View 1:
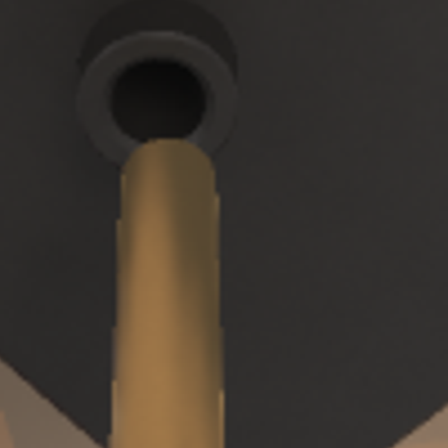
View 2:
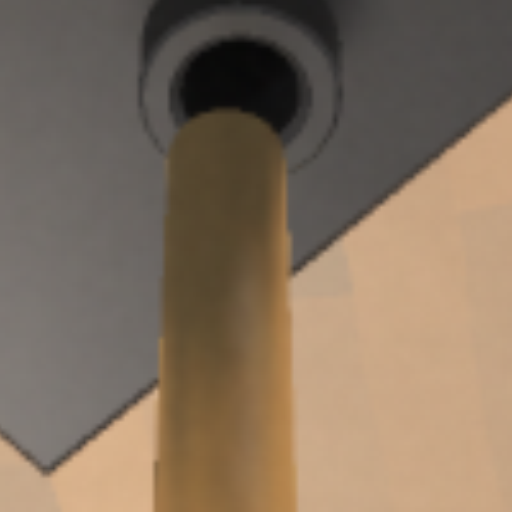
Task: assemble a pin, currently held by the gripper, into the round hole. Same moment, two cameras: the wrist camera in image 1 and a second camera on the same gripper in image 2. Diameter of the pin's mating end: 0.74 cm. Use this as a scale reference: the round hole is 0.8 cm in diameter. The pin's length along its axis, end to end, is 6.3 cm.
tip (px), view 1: (168, 180)
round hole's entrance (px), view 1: (157, 107)
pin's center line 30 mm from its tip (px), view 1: (167, 387)
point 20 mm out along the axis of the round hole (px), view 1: (156, 223)
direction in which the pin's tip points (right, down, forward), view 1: [0.01, -0.42, 0.91]
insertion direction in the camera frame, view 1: [0.01, -0.42, 0.91]
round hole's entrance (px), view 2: (240, 98)
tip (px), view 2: (226, 162)
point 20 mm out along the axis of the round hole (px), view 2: (240, 248)
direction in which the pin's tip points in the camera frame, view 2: [0.01, -0.42, 0.91]
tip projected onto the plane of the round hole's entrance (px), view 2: (226, 84)
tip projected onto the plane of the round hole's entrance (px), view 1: (168, 118)
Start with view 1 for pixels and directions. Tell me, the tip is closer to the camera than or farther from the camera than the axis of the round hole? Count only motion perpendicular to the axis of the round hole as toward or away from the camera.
farther
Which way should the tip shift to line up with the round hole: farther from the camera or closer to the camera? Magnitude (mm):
closer, 1.1 mm
